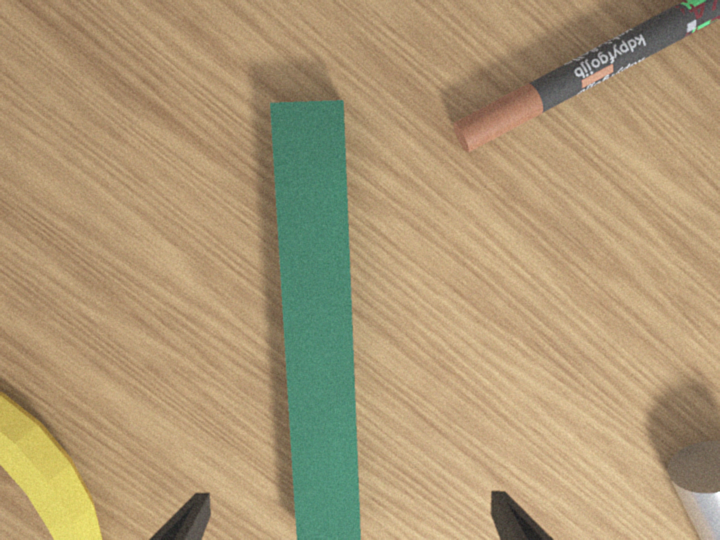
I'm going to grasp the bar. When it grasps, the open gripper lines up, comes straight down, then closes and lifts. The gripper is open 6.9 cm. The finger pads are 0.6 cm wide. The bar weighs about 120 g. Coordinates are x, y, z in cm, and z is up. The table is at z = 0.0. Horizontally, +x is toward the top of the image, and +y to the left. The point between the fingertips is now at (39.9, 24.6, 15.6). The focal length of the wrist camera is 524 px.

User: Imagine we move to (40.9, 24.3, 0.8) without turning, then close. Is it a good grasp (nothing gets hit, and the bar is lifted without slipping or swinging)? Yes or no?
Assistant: No
